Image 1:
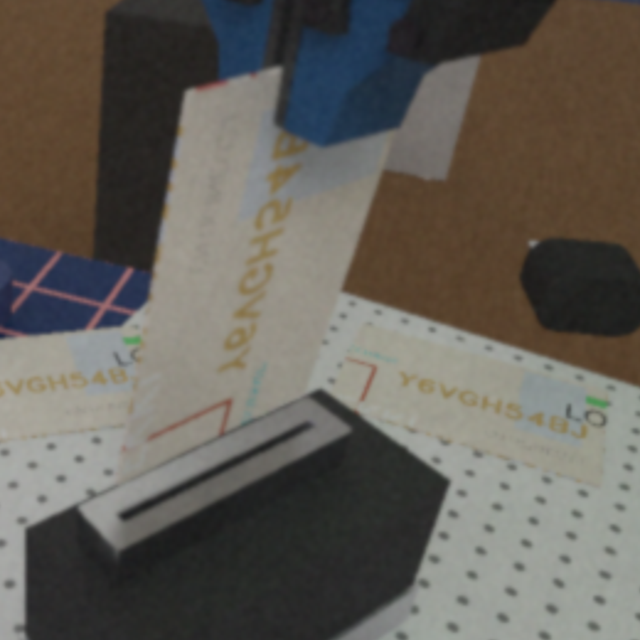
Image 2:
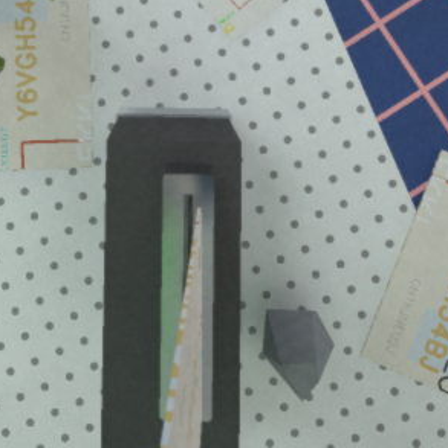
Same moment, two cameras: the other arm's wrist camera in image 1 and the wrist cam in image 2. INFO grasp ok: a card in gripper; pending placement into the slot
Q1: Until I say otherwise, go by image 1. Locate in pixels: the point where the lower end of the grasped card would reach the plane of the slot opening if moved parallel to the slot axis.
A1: [212, 457]
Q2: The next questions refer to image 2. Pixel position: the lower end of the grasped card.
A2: [199, 309]
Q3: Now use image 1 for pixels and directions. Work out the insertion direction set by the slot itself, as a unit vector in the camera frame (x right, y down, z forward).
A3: [-0.03, 0.81, 0.59]
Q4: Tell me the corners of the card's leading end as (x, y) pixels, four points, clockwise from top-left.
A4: [121, 480], [298, 393], [300, 395], [123, 483]
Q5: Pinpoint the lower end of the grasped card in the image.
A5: [216, 435]
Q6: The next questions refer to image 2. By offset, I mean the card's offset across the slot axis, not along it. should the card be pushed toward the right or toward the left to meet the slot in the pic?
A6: toward the left
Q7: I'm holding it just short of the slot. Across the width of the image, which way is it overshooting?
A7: To the right.
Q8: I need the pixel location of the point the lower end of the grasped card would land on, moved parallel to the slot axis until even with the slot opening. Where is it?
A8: [198, 296]
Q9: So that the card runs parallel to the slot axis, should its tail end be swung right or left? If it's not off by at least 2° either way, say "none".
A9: right
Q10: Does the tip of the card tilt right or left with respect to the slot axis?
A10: right
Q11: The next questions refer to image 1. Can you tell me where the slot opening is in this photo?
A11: [222, 466]
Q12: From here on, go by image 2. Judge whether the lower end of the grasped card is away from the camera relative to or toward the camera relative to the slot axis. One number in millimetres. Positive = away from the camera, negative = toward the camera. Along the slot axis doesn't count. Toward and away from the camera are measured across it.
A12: 0
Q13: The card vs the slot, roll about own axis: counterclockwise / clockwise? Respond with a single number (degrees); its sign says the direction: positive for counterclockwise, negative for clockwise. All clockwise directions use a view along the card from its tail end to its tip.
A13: 1
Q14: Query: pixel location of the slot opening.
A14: [187, 296]
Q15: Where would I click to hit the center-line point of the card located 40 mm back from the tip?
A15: [188, 426]
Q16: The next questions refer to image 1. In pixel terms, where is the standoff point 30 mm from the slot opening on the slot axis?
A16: [240, 355]
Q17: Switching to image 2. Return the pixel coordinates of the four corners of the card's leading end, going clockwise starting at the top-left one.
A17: [198, 212], [201, 212], [201, 409], [198, 408]
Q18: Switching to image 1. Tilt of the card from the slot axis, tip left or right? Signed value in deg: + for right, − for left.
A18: -4
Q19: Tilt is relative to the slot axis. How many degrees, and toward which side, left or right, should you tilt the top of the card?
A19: 4 degrees, left
